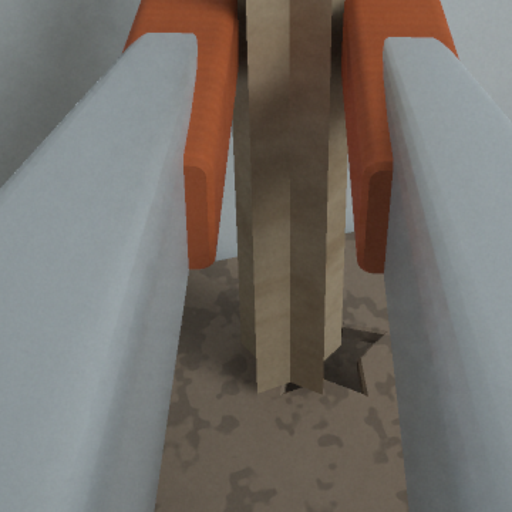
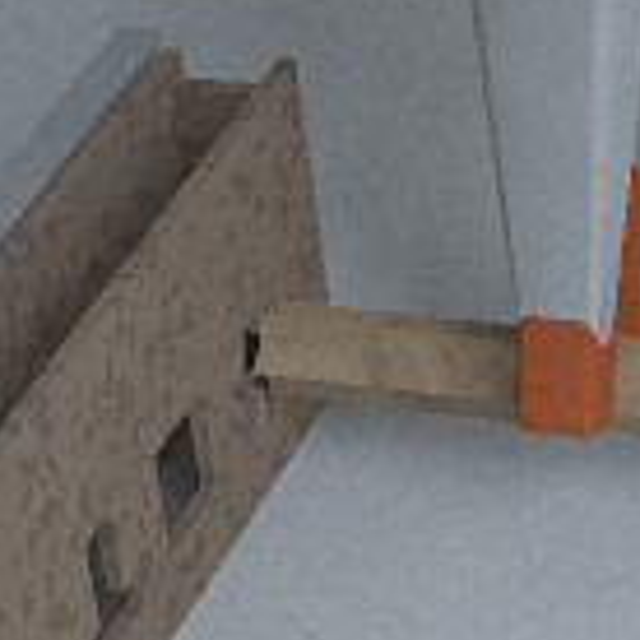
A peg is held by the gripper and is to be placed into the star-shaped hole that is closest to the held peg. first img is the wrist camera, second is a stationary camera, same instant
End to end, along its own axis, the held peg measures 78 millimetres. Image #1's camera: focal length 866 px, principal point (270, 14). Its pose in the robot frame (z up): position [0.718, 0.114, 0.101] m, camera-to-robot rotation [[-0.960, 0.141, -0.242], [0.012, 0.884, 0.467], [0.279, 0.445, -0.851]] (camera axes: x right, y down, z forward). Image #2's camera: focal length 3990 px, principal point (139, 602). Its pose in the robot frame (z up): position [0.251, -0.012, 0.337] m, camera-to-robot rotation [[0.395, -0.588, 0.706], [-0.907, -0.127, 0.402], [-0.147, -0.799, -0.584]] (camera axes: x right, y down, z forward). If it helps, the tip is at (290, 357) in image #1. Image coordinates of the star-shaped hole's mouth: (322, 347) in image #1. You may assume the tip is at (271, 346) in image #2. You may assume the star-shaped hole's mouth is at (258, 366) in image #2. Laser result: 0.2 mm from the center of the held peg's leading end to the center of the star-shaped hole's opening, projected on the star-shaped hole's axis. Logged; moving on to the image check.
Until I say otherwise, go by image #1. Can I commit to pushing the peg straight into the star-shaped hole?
Not yet. Move the peg 4.4 mm right and 2.0 mm away from the camera. Then push it straight in.
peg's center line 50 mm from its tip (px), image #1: (289, 35)
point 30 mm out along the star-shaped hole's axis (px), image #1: (326, 173)
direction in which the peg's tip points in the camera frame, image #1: [0.01, 0.88, 0.47]
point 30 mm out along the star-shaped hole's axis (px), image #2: (451, 388)
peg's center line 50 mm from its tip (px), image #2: (596, 382)
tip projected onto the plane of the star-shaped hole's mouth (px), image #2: (270, 346)
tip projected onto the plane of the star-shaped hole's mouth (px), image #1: (290, 358)
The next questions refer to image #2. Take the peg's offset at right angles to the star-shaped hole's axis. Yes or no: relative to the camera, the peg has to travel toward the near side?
Yes
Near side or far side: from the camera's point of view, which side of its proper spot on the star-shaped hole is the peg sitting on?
Far side
